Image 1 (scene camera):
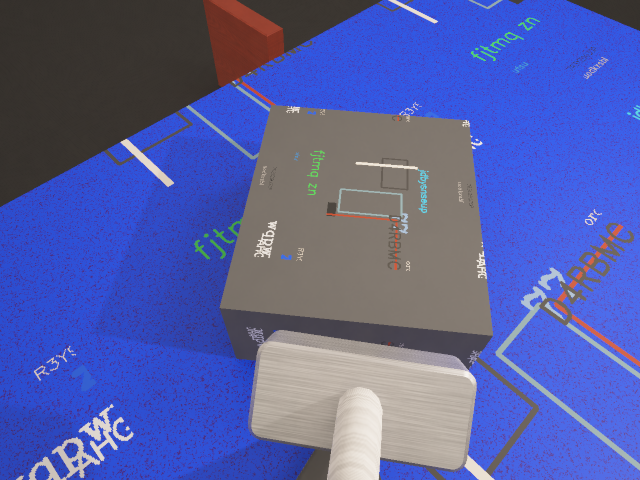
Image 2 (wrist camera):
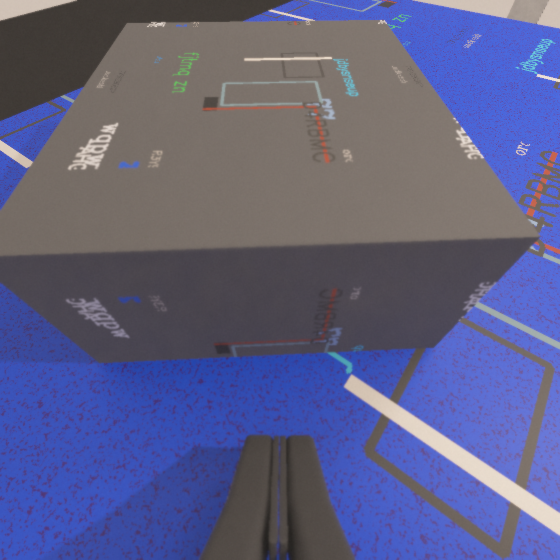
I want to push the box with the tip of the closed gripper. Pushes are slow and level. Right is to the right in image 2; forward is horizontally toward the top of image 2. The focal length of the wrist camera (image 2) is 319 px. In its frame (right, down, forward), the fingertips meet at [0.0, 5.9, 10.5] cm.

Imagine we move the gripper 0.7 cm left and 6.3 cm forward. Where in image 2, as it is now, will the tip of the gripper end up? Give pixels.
[264, 296]

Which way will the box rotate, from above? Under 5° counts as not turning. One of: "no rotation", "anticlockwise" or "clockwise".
no rotation
